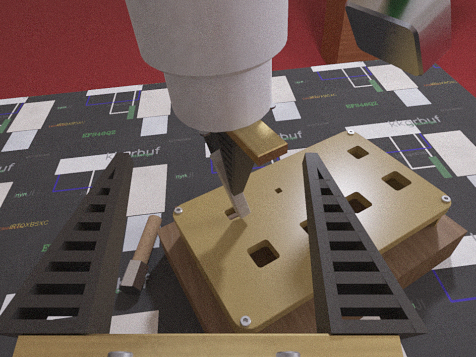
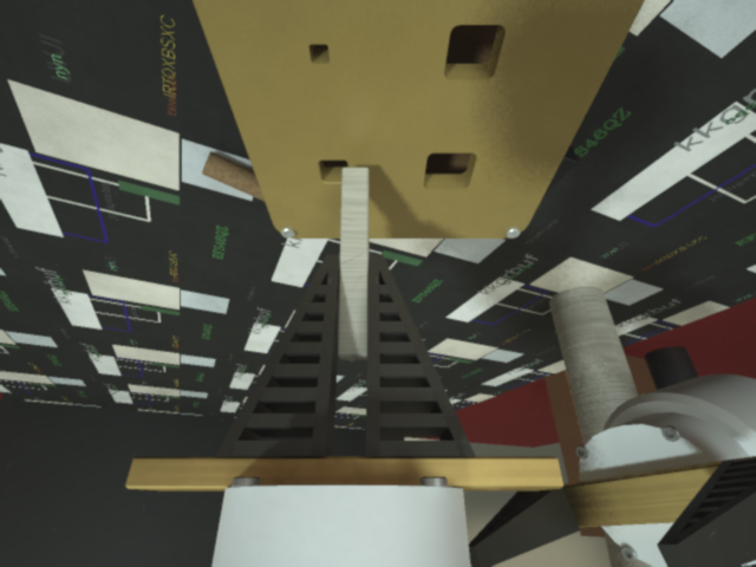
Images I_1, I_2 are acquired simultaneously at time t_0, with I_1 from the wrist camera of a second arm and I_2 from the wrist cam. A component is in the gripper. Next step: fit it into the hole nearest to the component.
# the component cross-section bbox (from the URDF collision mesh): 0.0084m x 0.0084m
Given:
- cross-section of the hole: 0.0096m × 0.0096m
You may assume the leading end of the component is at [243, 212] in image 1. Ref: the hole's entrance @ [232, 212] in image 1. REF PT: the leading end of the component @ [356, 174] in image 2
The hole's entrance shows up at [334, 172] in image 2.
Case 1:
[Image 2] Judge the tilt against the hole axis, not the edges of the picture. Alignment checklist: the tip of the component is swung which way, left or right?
left

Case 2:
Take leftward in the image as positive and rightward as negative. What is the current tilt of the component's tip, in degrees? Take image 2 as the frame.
2°

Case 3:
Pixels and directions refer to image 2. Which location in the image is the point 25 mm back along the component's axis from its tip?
[355, 244]

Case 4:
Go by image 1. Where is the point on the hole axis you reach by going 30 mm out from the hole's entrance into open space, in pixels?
[229, 182]

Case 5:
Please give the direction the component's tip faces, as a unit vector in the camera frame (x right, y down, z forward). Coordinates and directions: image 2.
[-0.01, -0.95, 0.32]

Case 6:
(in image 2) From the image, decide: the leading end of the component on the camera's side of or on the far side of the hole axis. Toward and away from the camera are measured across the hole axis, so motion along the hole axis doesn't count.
camera's side

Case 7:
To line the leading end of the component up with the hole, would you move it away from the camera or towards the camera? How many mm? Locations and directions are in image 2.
away, 5.3 mm

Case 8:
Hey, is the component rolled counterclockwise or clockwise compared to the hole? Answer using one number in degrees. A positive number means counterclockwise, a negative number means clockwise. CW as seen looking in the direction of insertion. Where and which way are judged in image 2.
0

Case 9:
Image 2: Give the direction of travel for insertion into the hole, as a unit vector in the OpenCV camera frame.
[0.00, -0.86, 0.52]

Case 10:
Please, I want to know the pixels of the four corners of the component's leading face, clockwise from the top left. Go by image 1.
[236, 211], [244, 205], [250, 212], [241, 218]

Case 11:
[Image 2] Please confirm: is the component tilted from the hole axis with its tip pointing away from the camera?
no

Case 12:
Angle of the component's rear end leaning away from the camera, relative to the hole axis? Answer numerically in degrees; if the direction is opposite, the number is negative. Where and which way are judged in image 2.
13

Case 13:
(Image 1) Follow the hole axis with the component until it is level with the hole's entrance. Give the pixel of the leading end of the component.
[243, 217]

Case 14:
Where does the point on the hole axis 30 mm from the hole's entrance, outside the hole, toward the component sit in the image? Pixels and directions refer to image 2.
[328, 242]

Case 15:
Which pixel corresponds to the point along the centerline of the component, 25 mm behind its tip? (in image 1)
[233, 190]

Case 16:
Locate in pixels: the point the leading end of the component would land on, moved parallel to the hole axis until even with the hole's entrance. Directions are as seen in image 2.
[356, 162]

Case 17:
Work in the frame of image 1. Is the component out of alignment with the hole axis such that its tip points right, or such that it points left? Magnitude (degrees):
right, 11°

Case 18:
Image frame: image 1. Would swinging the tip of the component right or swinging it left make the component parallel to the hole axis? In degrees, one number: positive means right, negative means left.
-11

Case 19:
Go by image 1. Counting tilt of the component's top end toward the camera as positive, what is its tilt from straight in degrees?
6°

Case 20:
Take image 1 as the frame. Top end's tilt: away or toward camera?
toward
